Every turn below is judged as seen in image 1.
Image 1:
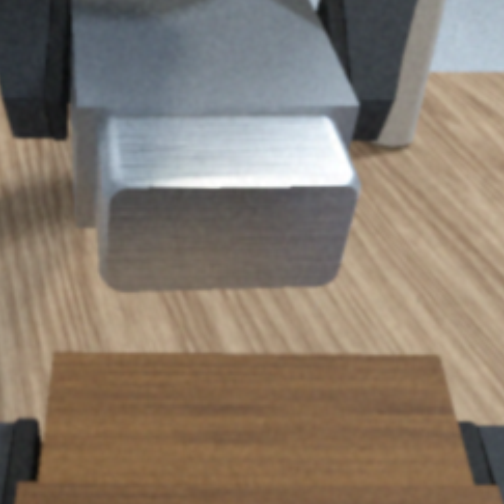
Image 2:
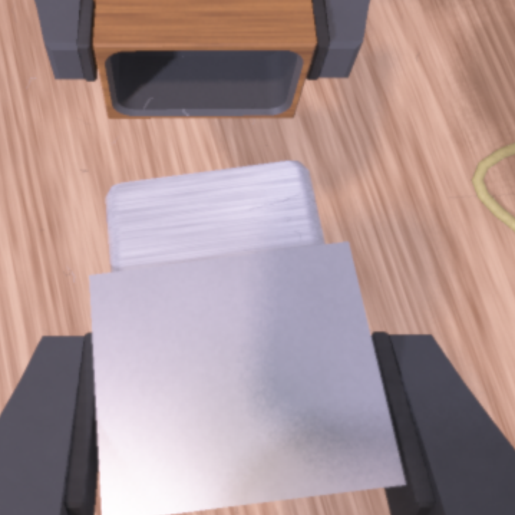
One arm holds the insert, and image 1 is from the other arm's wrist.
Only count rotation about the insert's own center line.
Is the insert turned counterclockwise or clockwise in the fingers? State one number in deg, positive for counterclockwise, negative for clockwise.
-3.8
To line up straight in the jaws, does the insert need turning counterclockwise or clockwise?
counterclockwise
